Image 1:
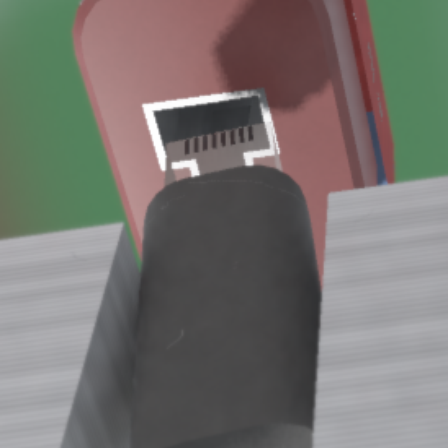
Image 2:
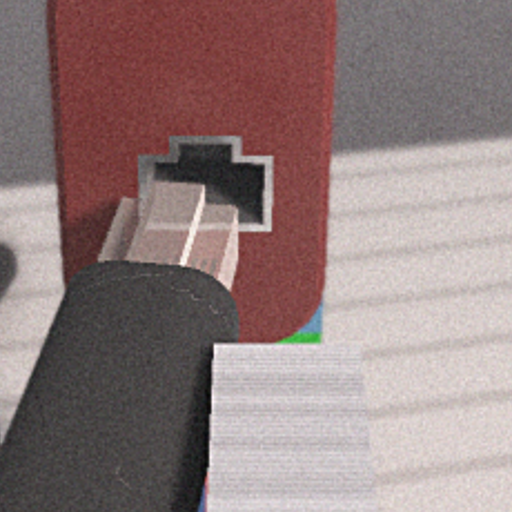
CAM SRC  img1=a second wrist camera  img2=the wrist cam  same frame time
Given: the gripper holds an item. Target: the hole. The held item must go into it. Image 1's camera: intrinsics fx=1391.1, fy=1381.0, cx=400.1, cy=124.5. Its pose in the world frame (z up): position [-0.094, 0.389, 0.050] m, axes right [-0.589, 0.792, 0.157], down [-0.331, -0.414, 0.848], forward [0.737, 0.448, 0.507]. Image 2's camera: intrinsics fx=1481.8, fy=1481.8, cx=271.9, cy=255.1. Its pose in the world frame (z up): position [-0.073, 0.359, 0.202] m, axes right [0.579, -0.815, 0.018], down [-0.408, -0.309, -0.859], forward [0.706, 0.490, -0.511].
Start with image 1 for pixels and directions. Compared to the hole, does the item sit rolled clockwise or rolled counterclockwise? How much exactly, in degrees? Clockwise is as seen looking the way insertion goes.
Counterclockwise, 0.4°
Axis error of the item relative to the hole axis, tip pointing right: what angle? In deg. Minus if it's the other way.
-5.7
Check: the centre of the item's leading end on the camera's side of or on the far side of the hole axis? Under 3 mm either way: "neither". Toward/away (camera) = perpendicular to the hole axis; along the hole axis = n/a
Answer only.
neither
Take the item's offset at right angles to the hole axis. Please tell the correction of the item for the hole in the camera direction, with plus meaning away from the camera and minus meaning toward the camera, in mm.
+1 mm
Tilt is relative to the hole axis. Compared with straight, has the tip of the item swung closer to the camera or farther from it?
farther
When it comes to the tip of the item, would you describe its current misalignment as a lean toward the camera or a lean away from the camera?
Away
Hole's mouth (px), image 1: (212, 129)
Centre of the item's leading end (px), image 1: (225, 157)
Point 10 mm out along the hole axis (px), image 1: (202, 176)
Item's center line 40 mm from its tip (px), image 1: (235, 369)
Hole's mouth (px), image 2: (205, 193)
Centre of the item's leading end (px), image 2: (181, 227)
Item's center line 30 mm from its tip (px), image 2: (118, 422)
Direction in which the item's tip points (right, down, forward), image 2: [0.13, -0.56, 0.82]
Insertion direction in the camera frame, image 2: [-0.01, -0.51, 0.86]
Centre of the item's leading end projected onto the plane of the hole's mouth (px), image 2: (183, 194)
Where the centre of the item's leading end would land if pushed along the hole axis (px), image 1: (231, 125)
